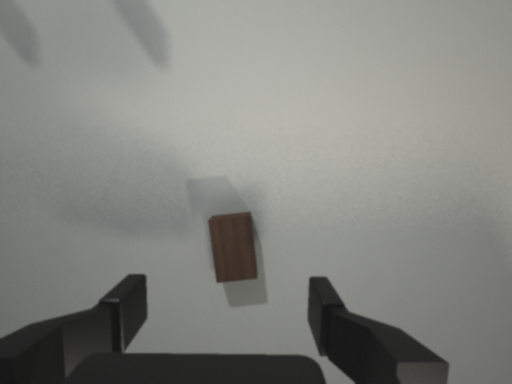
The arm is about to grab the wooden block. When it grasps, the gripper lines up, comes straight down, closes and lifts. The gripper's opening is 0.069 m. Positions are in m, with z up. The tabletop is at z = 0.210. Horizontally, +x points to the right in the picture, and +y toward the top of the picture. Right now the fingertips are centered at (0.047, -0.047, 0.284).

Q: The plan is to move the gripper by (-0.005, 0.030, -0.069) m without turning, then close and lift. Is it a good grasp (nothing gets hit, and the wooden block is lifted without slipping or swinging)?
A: No

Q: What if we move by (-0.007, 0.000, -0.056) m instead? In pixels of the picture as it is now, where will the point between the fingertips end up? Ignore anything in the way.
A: (225, 251)
